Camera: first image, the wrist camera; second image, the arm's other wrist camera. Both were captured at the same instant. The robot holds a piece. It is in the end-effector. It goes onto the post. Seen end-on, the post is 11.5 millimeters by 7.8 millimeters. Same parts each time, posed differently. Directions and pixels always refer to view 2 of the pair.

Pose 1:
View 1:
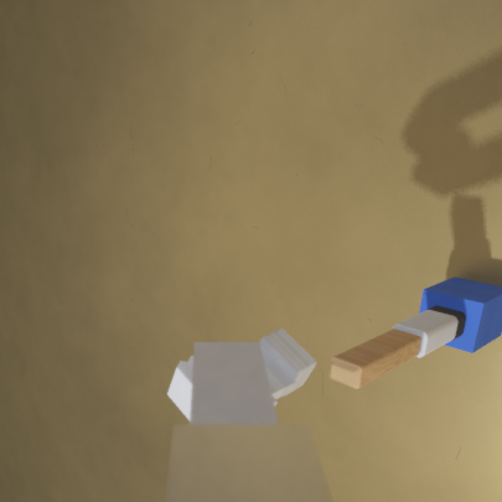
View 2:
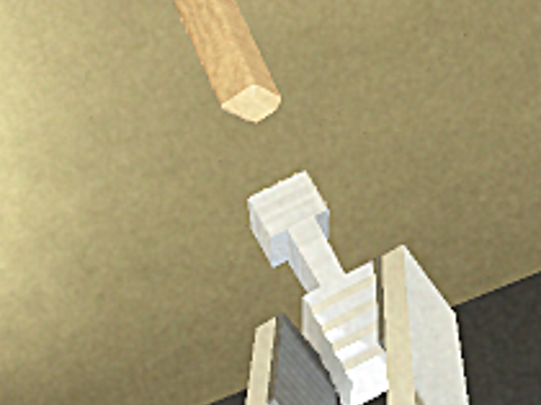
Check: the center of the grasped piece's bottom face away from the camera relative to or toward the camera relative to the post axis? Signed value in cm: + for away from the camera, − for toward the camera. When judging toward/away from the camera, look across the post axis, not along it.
+1.14
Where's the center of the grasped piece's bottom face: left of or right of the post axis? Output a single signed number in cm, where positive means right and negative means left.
-0.31
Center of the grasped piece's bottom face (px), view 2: [277, 200]
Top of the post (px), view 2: [255, 111]
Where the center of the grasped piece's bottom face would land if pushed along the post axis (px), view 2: [251, 142]
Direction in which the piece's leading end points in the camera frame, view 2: [-0.49, -0.83, 0.26]

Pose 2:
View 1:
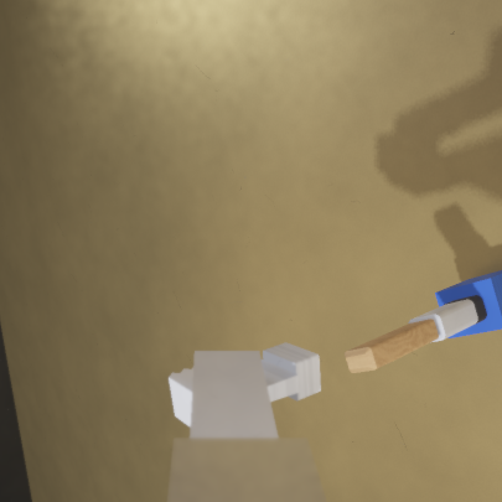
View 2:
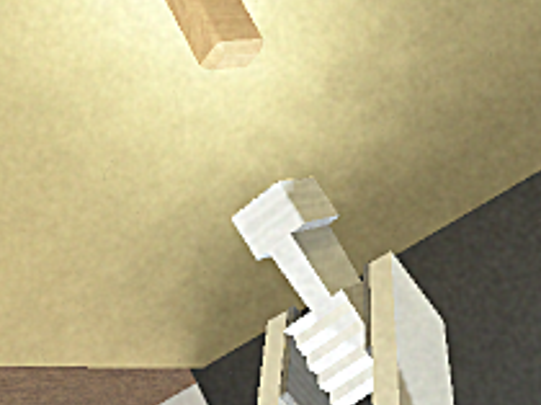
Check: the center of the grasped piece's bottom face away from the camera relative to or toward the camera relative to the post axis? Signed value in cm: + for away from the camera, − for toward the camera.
+0.31
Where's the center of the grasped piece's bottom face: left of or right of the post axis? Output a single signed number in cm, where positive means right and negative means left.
-0.57
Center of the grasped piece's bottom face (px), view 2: [272, 196]
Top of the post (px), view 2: [236, 61]
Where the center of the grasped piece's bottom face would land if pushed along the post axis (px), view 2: [212, 82]
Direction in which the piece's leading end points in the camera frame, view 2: [-0.54, -0.84, 0.09]

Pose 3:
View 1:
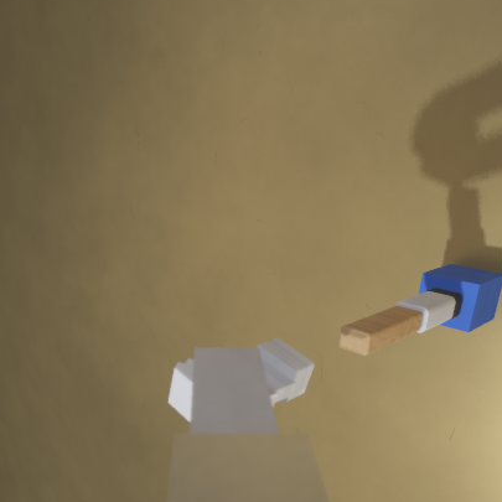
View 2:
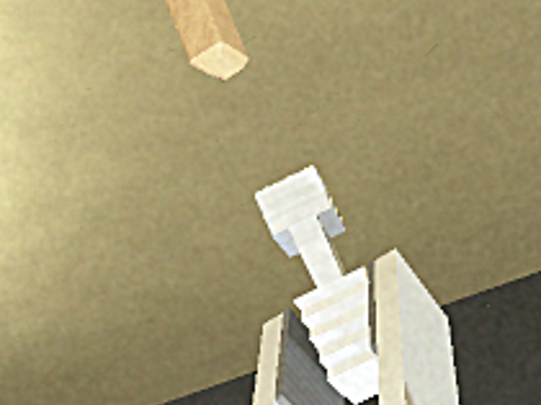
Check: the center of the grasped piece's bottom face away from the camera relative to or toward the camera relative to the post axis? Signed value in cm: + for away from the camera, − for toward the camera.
+0.29
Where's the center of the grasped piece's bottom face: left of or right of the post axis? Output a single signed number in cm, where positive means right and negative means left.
+0.32
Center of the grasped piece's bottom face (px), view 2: [291, 192]
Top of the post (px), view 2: [222, 68]
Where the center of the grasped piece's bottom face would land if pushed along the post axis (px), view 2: [241, 69]
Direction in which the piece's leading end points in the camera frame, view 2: [-0.40, -0.88, 0.26]
